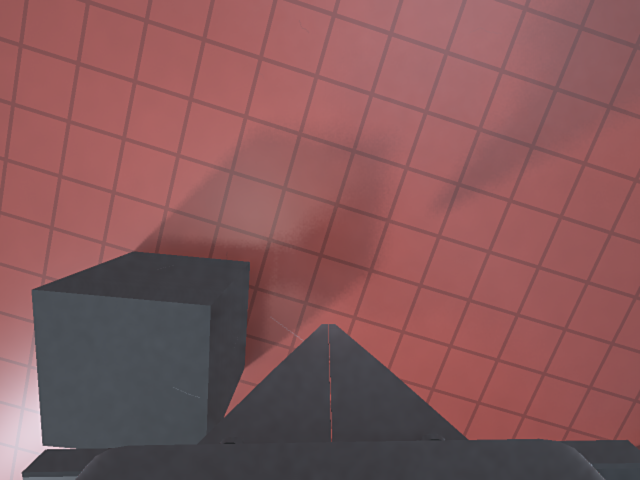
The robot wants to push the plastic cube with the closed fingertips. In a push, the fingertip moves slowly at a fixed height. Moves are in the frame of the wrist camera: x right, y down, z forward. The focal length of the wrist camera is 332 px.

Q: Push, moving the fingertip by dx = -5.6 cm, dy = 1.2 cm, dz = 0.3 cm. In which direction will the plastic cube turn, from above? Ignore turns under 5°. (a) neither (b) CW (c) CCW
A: a

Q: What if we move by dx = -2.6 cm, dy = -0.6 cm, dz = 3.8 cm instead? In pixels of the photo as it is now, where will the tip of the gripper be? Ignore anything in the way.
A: (276, 298)

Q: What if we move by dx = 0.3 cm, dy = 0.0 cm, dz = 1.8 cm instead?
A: (335, 318)

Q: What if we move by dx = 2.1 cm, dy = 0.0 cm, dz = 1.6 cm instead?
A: (373, 319)
